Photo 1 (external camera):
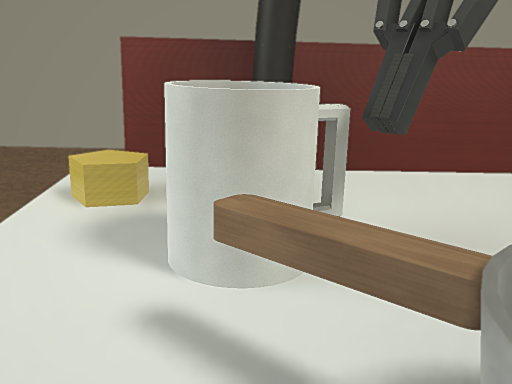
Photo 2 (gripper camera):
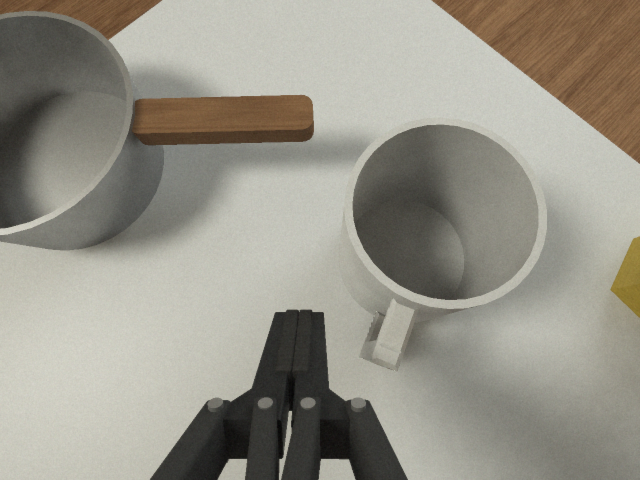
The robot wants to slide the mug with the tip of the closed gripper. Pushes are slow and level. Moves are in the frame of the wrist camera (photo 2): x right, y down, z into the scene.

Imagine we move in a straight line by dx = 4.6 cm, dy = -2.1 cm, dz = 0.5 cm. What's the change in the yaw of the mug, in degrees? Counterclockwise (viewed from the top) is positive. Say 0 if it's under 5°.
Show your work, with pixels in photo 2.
The push goes from (299, 327) to (401, 278).
In photo 2, it goes mostly right.
The center of mass is at (412, 251). Projected to the push's height, it's at (429, 232).
The push's line passes below the center of mass.
Pushing right, below the center of mass, turns it counterclockwise.
Answer: 12
